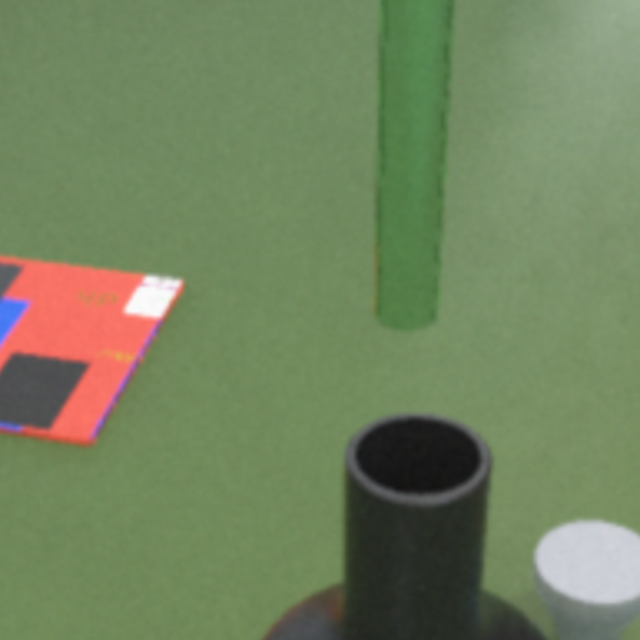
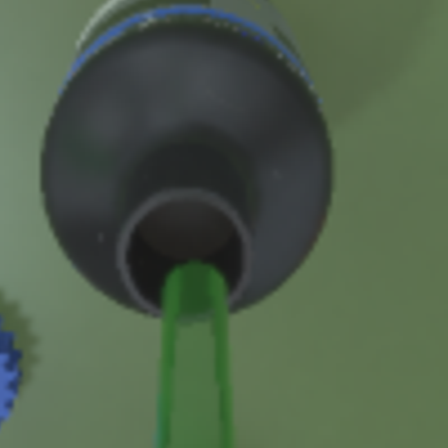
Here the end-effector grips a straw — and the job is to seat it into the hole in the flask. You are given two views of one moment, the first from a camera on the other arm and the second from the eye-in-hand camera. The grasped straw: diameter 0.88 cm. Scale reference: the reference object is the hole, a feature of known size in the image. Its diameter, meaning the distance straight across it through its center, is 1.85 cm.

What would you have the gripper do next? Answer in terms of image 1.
It's lined up and straight, so push it straight in.
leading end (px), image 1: [405, 313]
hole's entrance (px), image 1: [418, 455]
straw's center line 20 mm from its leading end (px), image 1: [410, 180]
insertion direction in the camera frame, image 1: [0.00, 0.79, 0.61]
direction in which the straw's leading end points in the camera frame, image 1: [0.00, 0.79, 0.61]
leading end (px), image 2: [195, 293]
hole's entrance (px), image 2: [185, 258]
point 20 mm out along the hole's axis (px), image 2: [184, 298]
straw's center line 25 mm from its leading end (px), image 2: [195, 355]
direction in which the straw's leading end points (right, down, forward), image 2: [0.00, -0.50, 0.87]
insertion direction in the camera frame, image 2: [0.00, -0.50, 0.87]
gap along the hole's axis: 25 mm
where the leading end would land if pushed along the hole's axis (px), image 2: [195, 241]
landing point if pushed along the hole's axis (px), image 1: [400, 461]
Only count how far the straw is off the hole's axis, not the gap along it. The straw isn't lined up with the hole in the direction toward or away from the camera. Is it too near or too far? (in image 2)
Too near
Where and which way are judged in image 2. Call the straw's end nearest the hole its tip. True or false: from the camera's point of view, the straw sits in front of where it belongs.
True
